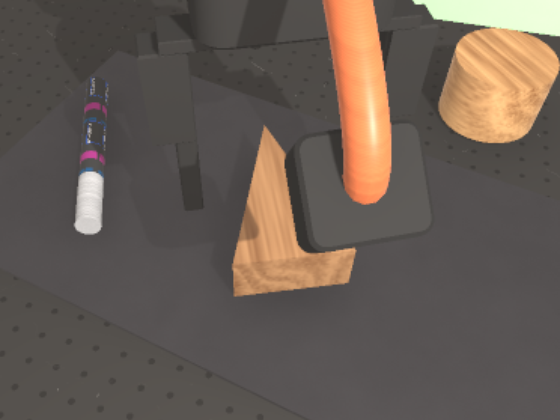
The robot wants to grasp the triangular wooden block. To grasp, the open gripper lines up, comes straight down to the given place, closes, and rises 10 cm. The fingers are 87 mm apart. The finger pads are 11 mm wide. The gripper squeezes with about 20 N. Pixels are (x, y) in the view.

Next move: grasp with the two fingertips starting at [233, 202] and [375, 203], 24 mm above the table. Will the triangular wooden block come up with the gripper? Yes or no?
Yes
